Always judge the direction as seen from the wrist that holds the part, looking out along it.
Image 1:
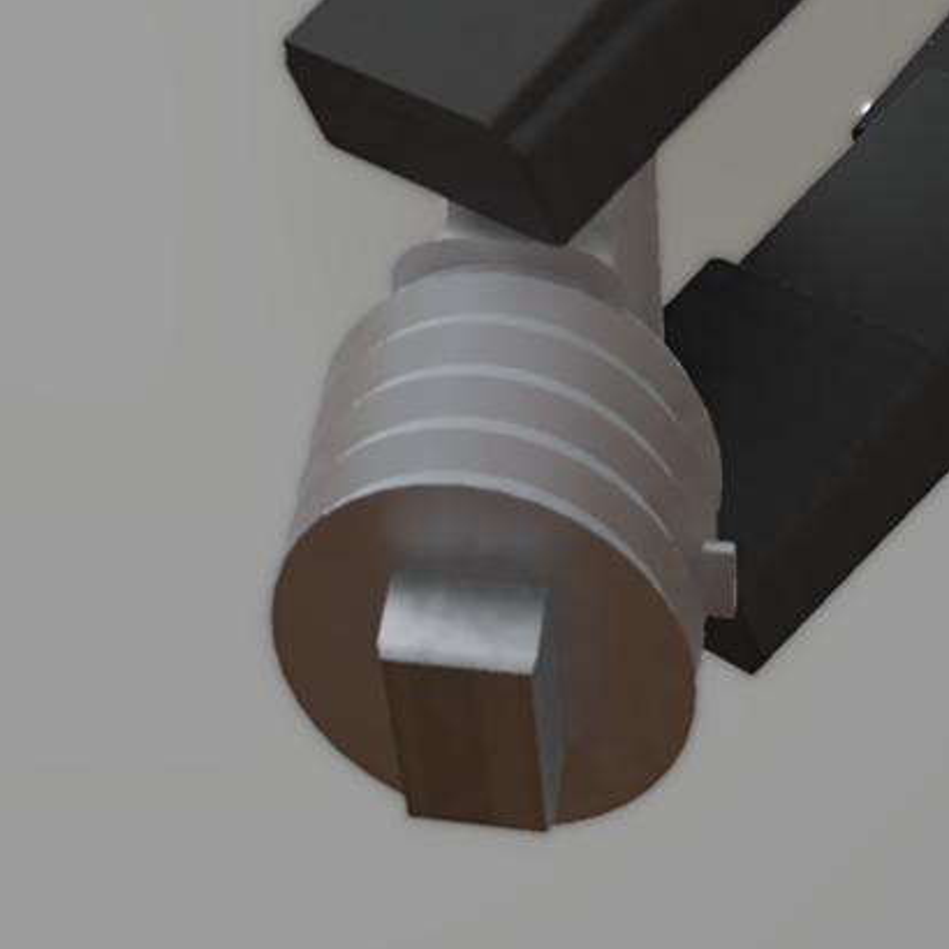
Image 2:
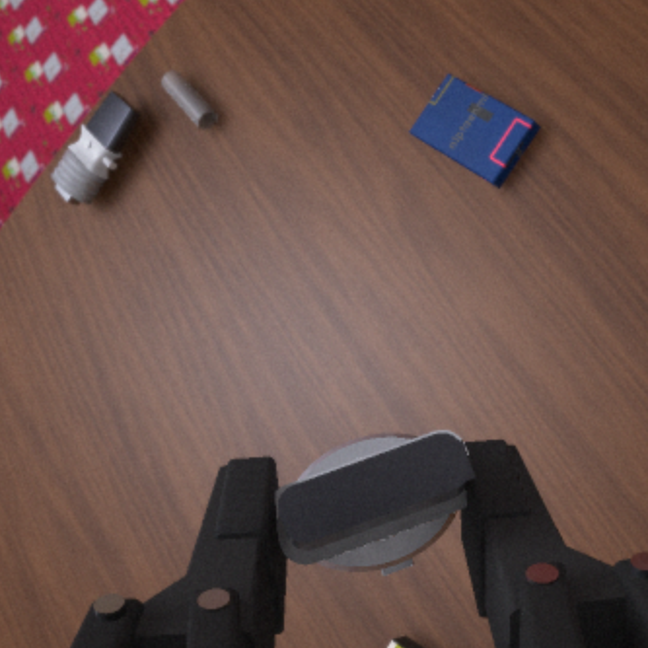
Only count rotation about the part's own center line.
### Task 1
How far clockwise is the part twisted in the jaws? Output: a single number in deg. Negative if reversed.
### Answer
-16

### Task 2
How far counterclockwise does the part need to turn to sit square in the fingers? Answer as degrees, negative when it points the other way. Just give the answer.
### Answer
-16
